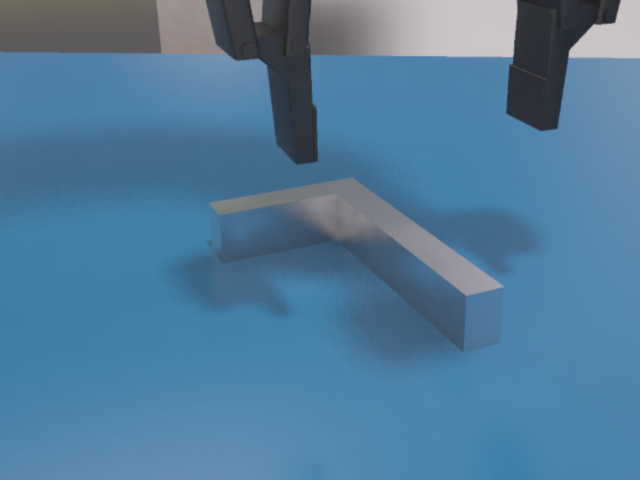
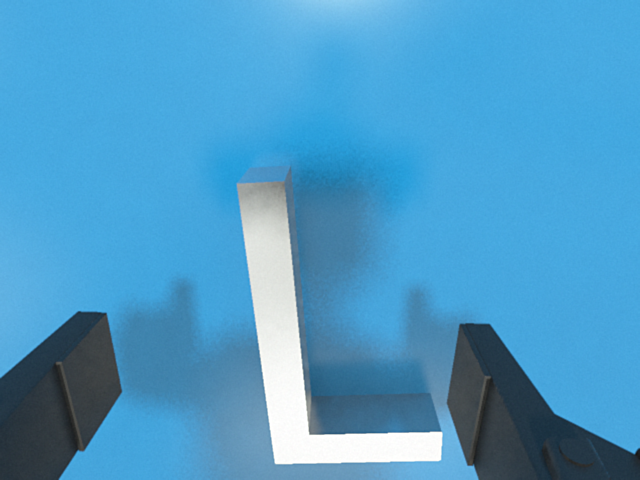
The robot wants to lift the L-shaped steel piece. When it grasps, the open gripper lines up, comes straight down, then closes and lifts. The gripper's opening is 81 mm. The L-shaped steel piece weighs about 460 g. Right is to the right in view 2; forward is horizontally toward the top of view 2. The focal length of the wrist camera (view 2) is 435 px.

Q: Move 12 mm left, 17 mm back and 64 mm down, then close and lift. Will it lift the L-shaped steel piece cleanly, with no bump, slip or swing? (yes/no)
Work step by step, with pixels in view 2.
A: Open fingertips: (168, 287) and (375, 293)
Their height above the table: 6 mm
Way in: clear.
The fingers overlap it by 16 mm from their tips.
Width at the pads: 17 mm
Once gripped, the pads press on it head-on.
Weight: about 460 g
Center of mass: (312, 358), 31 mm horizontally from the middle of where it's gripped
The pads can hold that.
Answer: yes
